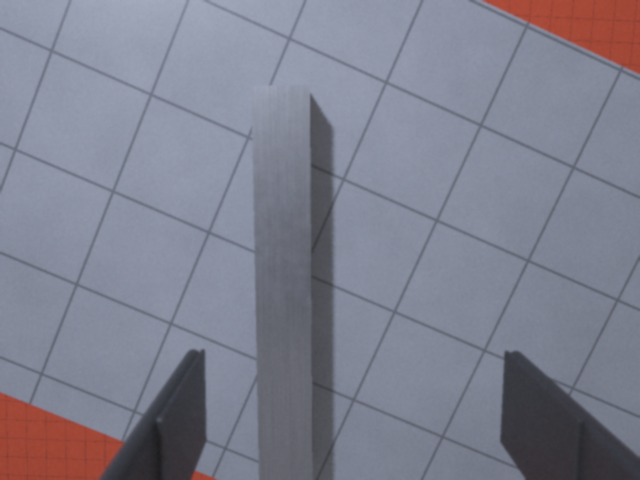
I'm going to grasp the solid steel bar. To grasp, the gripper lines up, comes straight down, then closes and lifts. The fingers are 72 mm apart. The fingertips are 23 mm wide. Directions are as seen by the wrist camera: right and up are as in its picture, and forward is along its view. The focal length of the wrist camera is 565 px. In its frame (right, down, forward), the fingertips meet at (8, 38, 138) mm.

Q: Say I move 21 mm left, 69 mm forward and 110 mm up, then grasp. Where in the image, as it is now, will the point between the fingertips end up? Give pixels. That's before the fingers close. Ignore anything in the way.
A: (284, 43)

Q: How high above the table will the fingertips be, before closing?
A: 11 mm

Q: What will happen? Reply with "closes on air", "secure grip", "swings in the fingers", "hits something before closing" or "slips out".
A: closes on air
